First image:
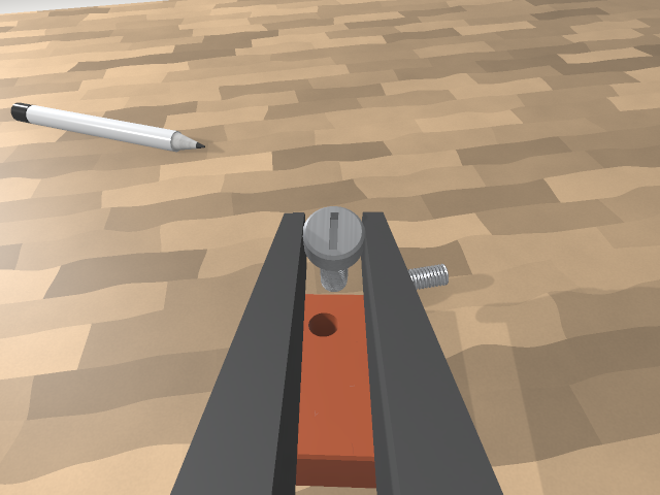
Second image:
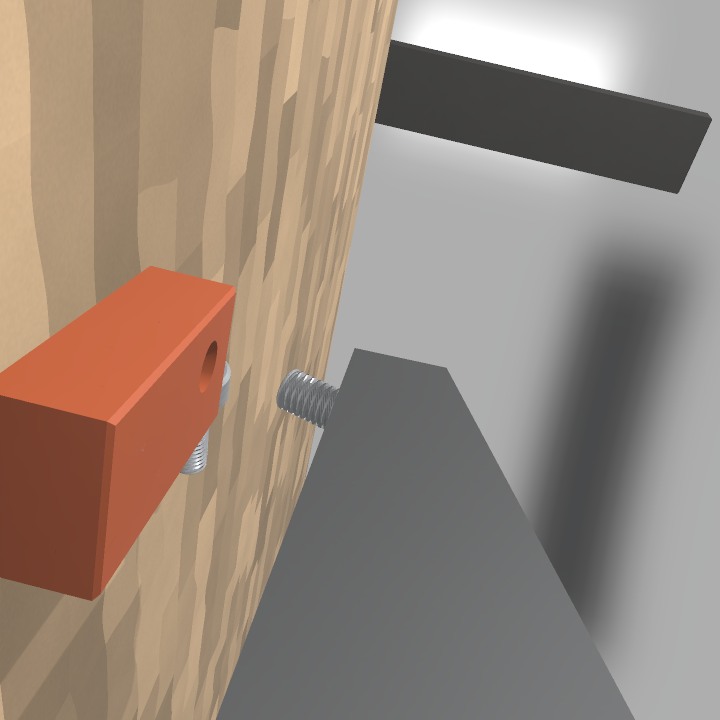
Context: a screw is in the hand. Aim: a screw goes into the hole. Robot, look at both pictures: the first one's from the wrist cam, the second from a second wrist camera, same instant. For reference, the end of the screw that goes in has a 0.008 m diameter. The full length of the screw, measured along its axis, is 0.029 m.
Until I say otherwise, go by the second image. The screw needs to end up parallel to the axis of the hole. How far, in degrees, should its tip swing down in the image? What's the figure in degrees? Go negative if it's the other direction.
10.7

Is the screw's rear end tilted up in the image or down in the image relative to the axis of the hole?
down

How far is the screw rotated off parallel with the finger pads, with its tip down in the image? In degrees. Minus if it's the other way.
0.0

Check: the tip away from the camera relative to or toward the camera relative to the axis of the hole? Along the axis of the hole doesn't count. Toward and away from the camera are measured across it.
away

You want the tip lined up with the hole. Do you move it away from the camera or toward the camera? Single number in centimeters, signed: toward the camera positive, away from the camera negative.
0.7

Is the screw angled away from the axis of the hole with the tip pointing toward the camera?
no
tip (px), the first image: x=334, y=280
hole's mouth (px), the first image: x=323, y=324
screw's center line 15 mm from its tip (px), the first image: x=333, y=256
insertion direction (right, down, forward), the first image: [0.04, 0.74, 0.67]
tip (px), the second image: x=287, y=388
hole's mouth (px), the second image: x=208, y=366
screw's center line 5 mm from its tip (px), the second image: x=311, y=399
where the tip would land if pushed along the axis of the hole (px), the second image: x=216, y=370
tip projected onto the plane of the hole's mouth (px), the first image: x=335, y=310

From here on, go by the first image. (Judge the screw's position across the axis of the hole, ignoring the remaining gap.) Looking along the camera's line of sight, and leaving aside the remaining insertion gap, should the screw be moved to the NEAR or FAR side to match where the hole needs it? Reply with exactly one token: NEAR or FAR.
NEAR

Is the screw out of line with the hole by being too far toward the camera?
No
